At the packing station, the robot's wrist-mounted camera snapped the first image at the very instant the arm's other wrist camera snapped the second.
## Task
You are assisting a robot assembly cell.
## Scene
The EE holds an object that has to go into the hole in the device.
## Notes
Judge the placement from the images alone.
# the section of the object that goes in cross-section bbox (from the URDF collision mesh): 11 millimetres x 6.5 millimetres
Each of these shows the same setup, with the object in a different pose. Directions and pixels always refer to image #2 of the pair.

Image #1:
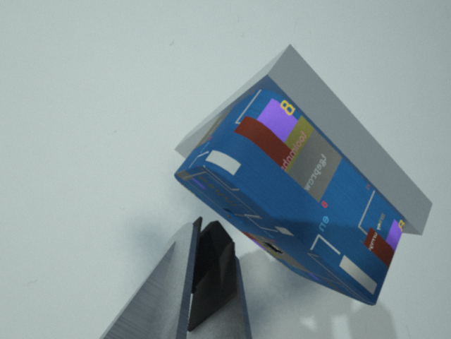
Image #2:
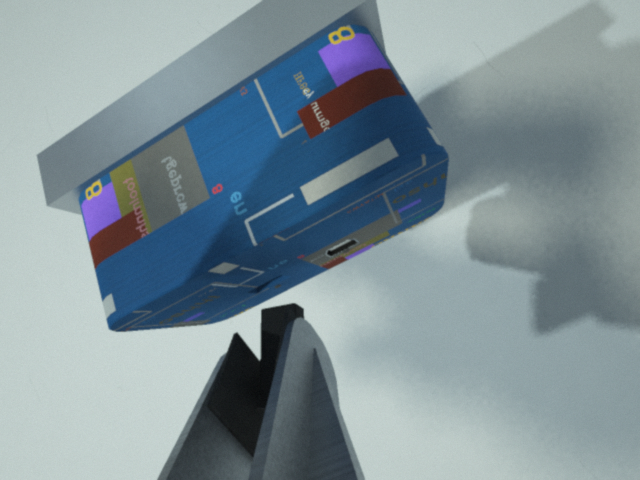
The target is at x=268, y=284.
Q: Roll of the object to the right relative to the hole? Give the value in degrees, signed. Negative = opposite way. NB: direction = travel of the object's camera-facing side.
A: 0.0
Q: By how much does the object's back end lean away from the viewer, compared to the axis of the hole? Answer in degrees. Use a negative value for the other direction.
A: -9.3
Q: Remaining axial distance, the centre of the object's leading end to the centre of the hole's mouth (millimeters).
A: 7 mm

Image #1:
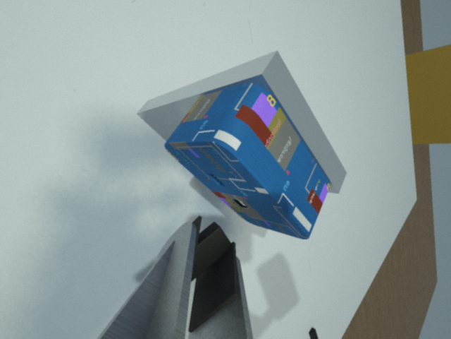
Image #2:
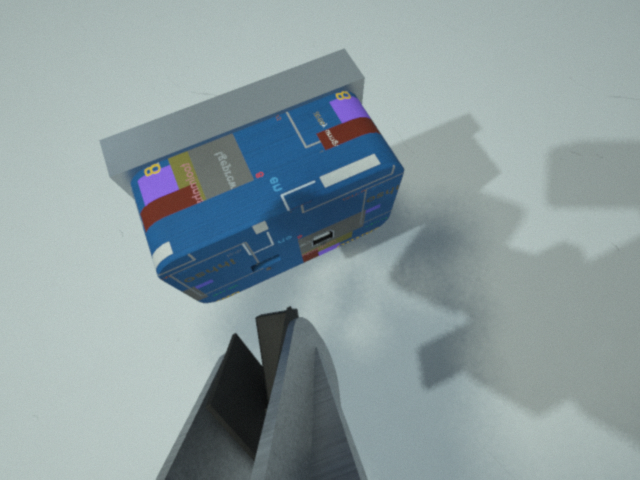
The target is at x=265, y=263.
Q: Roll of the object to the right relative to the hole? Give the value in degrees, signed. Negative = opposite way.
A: -7.2
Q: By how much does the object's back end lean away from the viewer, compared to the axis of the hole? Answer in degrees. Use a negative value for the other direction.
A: 17.0
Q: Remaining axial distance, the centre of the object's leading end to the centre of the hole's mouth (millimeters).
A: 25 mm

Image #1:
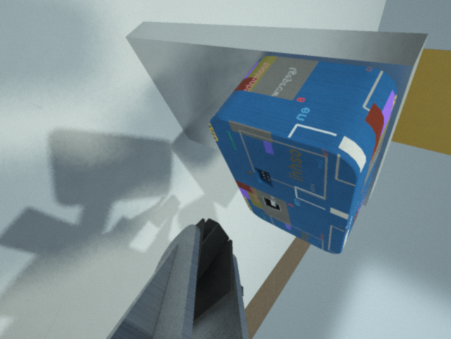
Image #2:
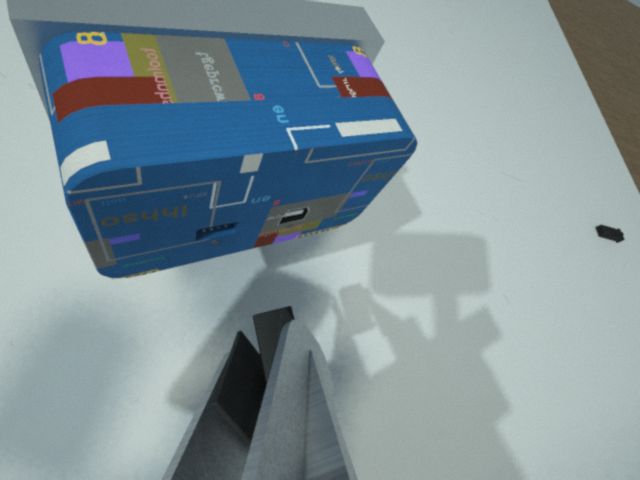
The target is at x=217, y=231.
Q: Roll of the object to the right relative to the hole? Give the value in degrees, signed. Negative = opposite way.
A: -16.1
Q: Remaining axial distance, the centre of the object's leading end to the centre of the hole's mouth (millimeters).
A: 24 mm
